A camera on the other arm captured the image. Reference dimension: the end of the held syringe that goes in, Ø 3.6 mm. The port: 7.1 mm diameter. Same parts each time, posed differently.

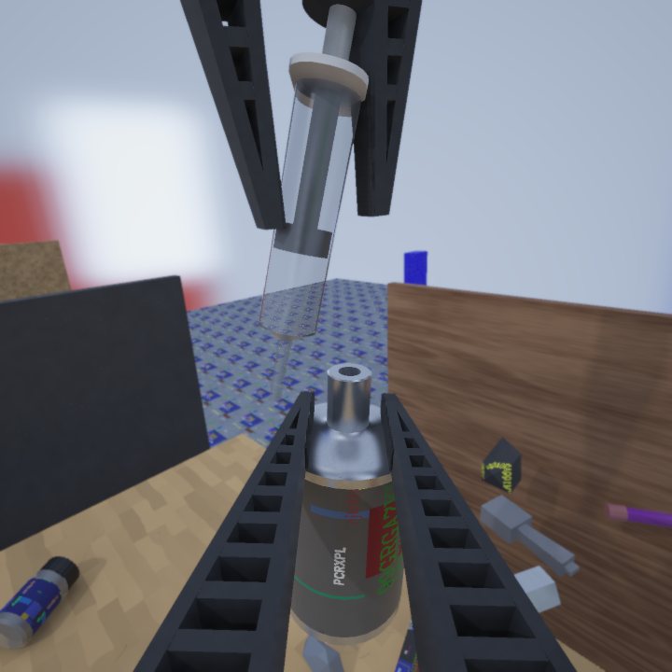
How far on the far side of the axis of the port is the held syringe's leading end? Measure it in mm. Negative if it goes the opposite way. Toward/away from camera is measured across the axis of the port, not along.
-20
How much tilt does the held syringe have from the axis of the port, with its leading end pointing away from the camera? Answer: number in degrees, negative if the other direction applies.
-4
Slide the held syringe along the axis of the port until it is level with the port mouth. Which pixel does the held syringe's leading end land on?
x=274, y=402
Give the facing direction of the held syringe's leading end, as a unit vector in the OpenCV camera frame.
[-0.20, 0.95, 0.24]
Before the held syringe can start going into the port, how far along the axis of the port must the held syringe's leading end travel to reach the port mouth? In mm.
1 mm

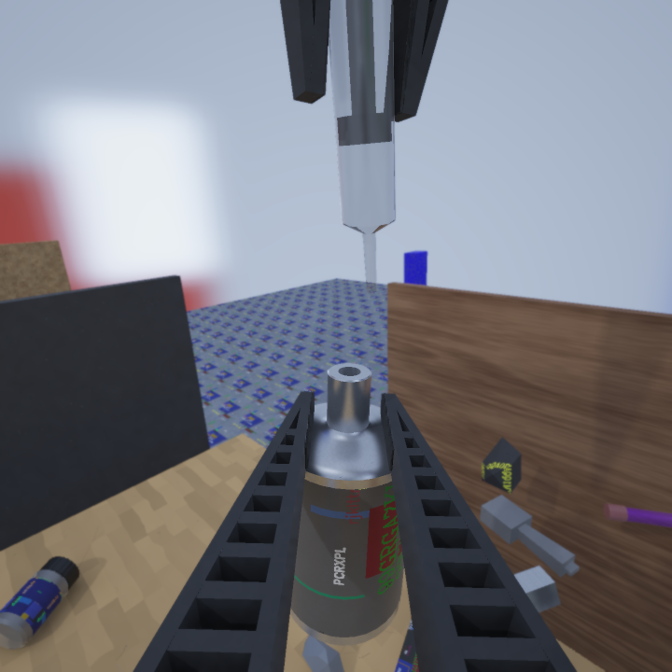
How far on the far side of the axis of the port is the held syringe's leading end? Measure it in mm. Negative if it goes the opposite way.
0
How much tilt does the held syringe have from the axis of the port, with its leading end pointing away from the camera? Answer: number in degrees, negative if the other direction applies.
8
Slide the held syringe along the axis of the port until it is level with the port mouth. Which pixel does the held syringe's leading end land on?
x=367, y=372
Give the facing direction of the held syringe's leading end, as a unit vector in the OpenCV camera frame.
[0.08, 0.89, 0.44]
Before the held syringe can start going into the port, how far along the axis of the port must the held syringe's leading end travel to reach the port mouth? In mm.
25 mm

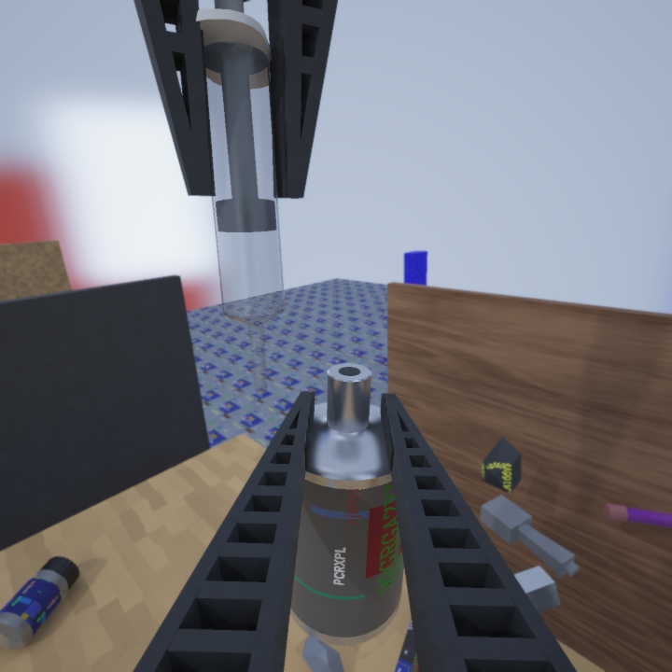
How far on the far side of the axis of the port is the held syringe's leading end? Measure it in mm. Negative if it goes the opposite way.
-23
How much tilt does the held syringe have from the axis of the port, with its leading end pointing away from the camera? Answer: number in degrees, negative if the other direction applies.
-7
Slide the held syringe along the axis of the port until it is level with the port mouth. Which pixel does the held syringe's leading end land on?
x=262, y=410
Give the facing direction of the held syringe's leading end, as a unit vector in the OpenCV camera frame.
[0.04, 0.98, 0.21]
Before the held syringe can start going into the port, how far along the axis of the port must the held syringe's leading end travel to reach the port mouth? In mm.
5 mm

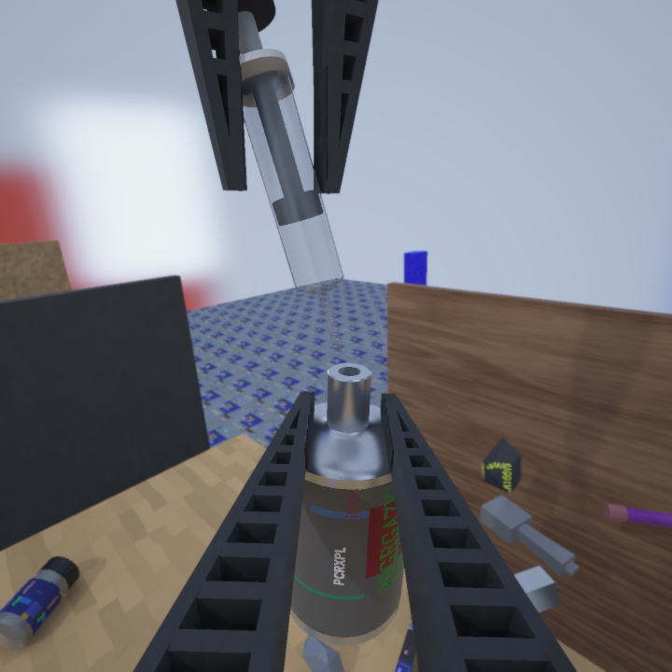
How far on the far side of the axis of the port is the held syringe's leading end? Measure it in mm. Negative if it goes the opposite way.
-2
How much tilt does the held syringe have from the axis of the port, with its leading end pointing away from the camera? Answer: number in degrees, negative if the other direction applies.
-4
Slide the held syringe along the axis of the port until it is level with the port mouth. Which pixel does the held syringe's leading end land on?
x=338, y=373
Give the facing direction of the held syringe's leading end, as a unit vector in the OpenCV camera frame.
[0.27, 0.93, 0.24]
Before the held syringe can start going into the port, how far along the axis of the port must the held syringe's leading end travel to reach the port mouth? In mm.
8 mm

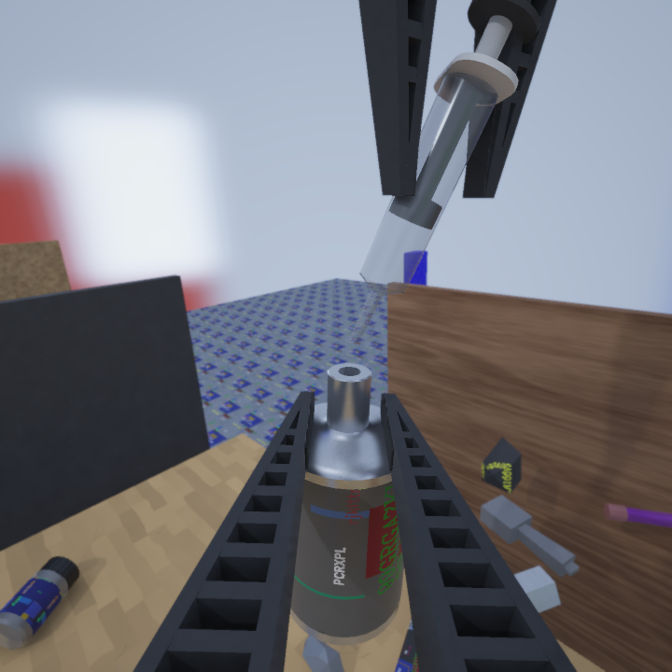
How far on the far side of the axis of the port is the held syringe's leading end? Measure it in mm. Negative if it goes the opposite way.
-2
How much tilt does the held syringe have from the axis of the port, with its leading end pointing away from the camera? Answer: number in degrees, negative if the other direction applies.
-4
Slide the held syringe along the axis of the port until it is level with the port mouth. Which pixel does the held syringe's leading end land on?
x=352, y=373
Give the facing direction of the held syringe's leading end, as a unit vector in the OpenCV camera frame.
[-0.39, 0.88, 0.26]
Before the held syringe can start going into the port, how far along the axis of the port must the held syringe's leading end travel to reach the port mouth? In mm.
10 mm

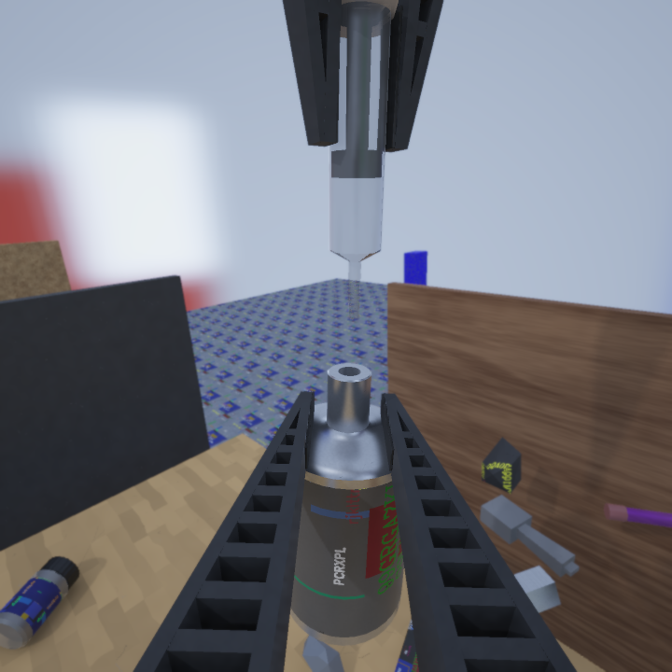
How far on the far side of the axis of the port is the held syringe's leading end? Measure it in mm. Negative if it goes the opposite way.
-1
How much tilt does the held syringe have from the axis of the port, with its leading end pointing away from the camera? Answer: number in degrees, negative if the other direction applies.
2
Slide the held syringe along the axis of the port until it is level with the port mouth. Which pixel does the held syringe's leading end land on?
x=351, y=372
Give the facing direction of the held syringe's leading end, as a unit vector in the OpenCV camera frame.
[0.00, 0.94, 0.35]
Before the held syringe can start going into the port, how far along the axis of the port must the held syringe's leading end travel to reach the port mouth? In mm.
17 mm

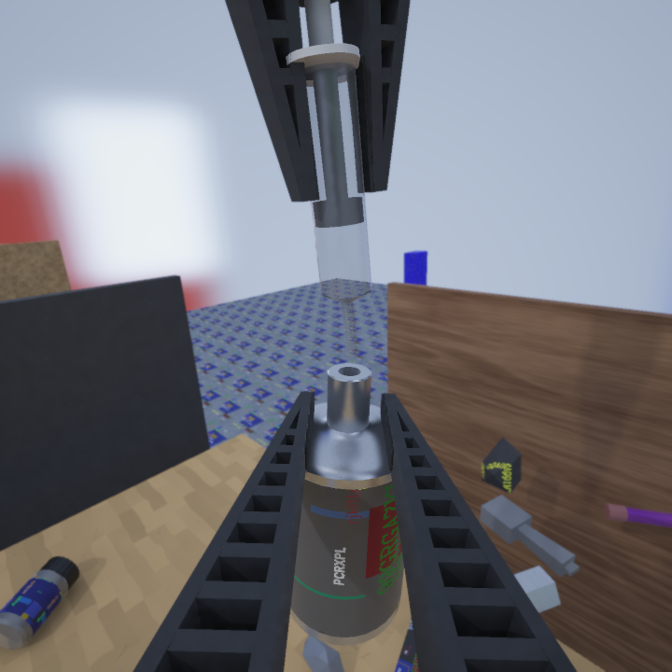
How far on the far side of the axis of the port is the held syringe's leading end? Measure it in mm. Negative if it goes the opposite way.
-2
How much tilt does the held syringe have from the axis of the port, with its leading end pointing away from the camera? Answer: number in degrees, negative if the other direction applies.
4
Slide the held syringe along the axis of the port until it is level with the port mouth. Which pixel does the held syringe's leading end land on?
x=352, y=373
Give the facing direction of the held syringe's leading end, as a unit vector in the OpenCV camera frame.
[0.11, 0.92, 0.38]
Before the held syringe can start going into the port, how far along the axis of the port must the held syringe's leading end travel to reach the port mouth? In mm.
6 mm
